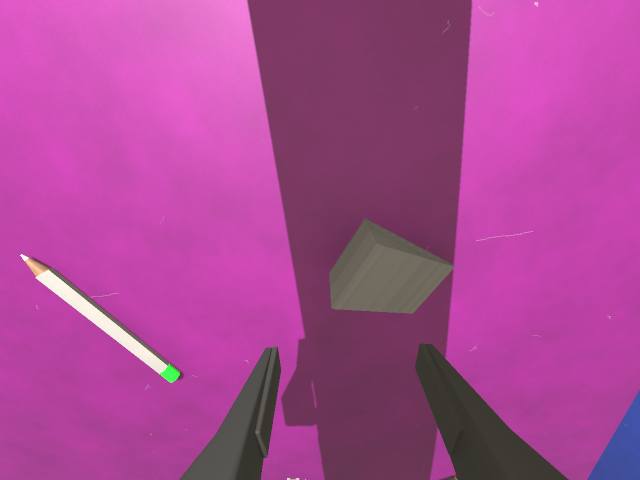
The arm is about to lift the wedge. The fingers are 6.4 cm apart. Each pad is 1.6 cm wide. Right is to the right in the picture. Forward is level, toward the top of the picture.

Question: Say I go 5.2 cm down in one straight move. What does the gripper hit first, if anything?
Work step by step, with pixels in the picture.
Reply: Path of the gripper's tip: (348, 356) to (339, 289)
Height above the table: 6.7 cm to 1.5 cm
After 4.5 cm, a finger hits the wedge at (393, 285).
Answer: The wedge
